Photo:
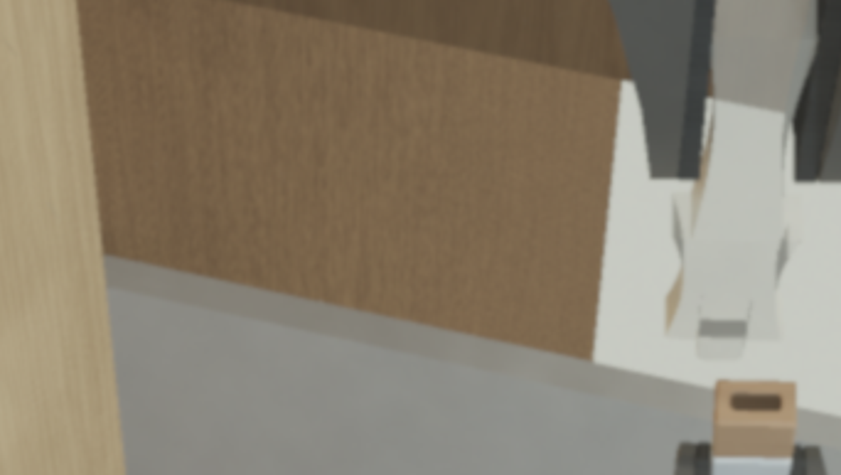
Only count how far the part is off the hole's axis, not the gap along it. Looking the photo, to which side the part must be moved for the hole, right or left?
Right
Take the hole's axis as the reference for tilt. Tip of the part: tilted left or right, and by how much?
Left by 2.2°
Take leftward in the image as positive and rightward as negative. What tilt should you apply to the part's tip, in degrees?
-2.2°
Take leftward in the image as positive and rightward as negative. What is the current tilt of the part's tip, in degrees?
2.2°
